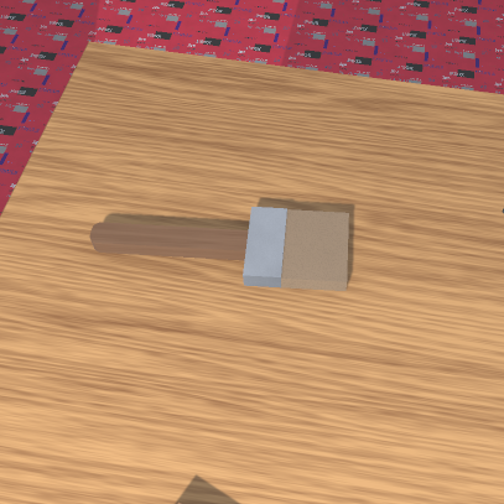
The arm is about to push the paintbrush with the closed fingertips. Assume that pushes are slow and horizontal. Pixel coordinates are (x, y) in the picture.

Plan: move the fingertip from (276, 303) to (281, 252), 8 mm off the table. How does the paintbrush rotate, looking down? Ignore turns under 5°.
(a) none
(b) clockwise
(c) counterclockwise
c
